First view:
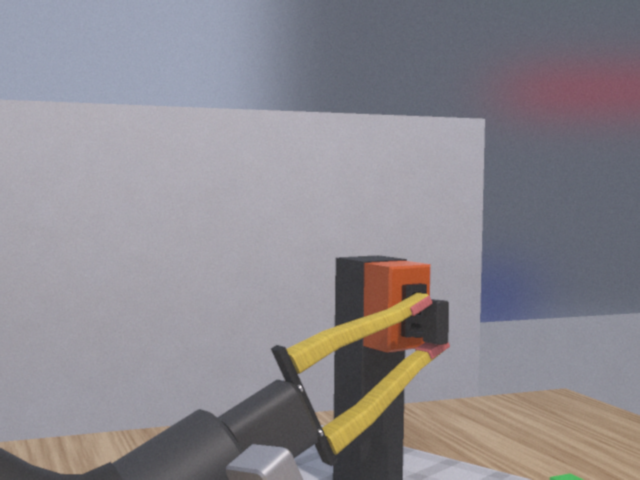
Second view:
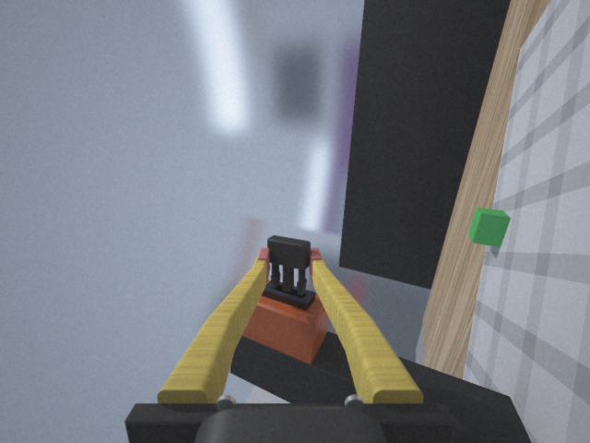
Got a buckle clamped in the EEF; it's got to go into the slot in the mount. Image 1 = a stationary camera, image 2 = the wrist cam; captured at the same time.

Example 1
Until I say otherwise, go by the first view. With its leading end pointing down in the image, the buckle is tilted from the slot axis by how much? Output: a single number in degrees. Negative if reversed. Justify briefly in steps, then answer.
Leading end at (411,318)
30 mm back along its center line: (435,321)
If it were straight, that would be at (438,324)
The difference has a component of 1.9 px up in the image
At about 1.39 px/mm, that's 1.9 / 1.39 = 1.4 mm
Its back end leans asin(1.4 / 30) = 3° that way, so its leading end points down in the image
Answer: +3
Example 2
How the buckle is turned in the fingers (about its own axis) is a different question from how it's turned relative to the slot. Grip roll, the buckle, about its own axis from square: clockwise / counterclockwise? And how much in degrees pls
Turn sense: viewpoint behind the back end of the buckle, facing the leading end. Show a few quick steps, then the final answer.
Across its leading end, its midline runs from (411,334) to (411,301)
Square in the fingers, that would run from (417,332) to (405,303)
So it's rolled about 28° clockwise
Answer: 28 deg clockwise
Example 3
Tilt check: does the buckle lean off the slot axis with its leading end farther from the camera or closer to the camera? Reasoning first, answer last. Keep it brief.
If it were straight, the buckle would be seen about 41° from end-on
It's seen about 35° from end-on
Its back end leans 41 - 35 = 6° closer to the camera, so its leading end points farther from the camera
Answer: Farther
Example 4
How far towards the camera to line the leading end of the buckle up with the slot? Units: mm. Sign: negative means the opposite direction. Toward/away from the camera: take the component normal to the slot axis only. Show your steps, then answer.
The first view: leading end at (411,318), slot at (416,310)
The second view: leading end at (288,289), slot at (288,290)
Let g be the gap along the axis, d the offset away from the first view's camera, and s the offset downward in the first view
s ≈ 6.3 mm
In the first view it looks -2.2 mm out along the axis: 0.66 g + 0.75 d - 0.01 s = -2.2
In the second view it looks 1.1 mm out along the axis: 0.89 g + 0.38 d - 0.27 s = 1.1
Solving: g = 7.0 mm, d = -9.0 mm
Answer: -9.0
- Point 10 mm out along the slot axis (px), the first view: (424,312)
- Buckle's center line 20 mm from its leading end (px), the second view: (288,264)
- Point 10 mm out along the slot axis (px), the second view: (289,279)
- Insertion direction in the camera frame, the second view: [-0.10, 0.97, 0.20]
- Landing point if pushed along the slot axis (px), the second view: (287,297)
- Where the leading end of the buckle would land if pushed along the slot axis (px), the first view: (405,316)
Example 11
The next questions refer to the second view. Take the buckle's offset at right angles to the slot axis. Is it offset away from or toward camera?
Toward
